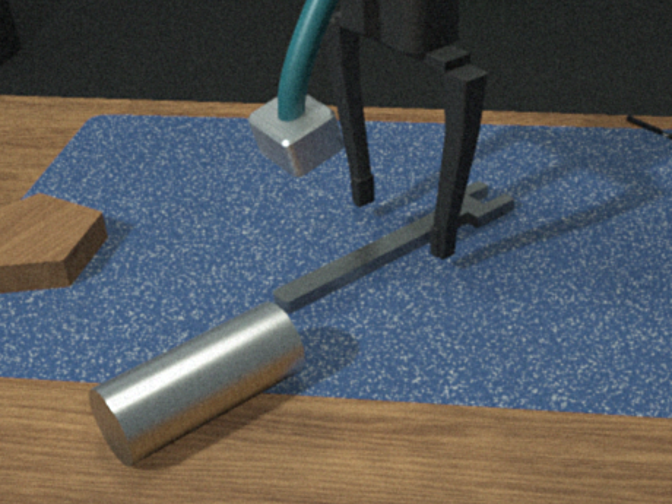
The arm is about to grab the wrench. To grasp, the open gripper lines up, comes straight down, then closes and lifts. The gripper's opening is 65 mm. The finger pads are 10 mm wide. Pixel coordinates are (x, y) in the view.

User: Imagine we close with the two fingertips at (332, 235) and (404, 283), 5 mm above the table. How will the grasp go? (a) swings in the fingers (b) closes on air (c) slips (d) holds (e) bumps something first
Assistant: d
